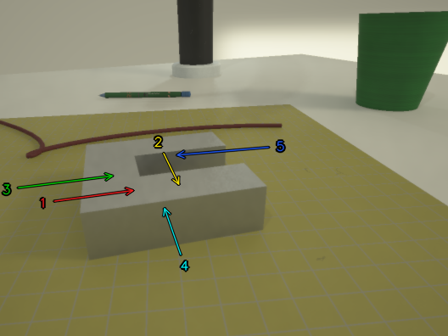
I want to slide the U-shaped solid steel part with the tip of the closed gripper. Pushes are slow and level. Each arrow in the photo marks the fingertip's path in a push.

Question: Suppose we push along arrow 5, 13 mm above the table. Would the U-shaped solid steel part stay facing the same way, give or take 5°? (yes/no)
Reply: no

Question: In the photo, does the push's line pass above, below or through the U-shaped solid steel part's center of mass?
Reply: Above it

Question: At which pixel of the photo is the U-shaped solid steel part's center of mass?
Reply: (156, 183)

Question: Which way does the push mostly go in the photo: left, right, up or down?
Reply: left

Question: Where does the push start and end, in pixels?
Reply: From (268, 147) to (177, 154)
